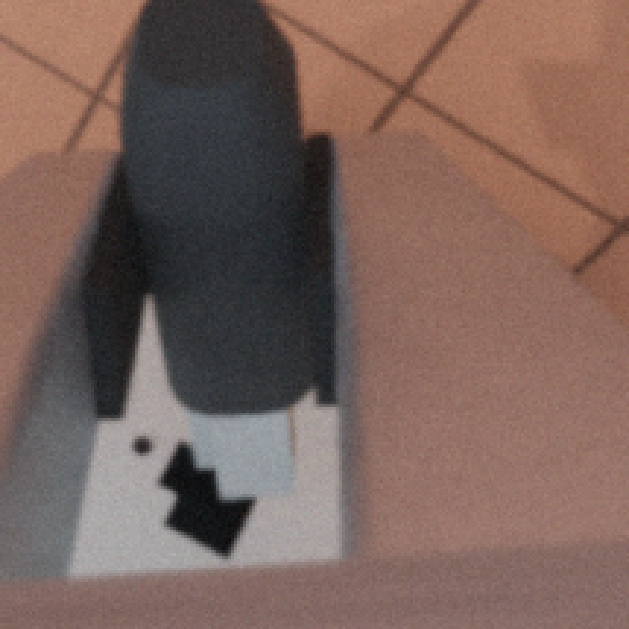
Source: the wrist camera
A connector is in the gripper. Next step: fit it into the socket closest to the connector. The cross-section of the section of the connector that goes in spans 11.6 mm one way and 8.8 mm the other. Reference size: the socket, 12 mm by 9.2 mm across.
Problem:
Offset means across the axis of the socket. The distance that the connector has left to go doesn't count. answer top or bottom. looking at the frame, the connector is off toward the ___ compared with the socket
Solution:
top

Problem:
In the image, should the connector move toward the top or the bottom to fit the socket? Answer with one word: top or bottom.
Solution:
bottom

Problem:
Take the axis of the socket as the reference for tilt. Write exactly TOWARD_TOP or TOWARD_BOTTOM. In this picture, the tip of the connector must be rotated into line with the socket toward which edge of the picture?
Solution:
TOWARD_TOP

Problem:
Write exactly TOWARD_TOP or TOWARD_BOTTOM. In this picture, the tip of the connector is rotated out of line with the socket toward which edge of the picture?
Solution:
TOWARD_BOTTOM

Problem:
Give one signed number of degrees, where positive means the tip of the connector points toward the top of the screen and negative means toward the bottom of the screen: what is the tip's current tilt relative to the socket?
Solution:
-6

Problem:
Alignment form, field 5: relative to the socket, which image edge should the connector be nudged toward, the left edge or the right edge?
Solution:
Left edge

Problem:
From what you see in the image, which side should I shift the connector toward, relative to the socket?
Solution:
The left

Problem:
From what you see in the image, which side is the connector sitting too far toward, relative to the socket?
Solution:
The right

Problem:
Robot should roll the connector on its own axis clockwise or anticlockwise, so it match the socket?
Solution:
clockwise

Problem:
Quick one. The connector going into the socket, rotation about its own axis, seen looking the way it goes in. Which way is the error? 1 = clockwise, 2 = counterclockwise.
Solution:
2

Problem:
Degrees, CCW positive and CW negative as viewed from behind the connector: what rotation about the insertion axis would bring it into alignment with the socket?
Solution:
-23°

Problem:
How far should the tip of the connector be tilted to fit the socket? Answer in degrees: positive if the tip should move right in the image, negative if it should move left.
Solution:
-23°

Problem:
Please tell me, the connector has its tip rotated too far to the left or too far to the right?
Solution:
Too far to the right.
